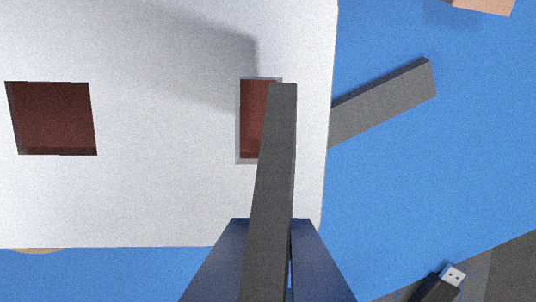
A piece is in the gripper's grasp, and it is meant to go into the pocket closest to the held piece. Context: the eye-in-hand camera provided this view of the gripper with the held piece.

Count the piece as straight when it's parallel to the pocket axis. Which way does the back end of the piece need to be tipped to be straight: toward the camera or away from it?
The back end needs to be tipped toward the camera.
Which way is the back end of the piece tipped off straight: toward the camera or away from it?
The back end is tipped away from the camera.
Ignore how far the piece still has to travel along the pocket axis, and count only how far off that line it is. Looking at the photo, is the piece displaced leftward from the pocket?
No
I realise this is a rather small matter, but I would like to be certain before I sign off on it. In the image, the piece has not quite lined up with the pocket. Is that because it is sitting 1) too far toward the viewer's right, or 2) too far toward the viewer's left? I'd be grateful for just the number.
1
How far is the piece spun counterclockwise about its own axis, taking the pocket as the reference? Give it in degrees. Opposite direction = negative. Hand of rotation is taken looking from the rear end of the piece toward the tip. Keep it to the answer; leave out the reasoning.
2.2
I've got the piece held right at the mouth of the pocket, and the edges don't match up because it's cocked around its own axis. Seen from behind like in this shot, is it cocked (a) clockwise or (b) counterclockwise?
b
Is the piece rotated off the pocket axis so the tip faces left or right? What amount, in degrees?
right, 7.7 deg
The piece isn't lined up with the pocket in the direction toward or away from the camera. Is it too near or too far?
Too near
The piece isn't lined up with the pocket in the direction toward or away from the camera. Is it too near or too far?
Too near
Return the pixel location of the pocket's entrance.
(257, 122)
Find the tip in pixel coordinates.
(283, 120)
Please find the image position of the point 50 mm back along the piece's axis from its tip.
(269, 266)
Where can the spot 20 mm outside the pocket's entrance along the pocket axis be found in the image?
(262, 159)
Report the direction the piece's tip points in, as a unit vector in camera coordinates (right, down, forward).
[0.02, -0.62, 0.79]
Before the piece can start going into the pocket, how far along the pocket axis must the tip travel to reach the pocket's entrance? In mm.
14 mm
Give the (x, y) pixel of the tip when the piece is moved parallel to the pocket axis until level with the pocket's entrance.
(278, 95)
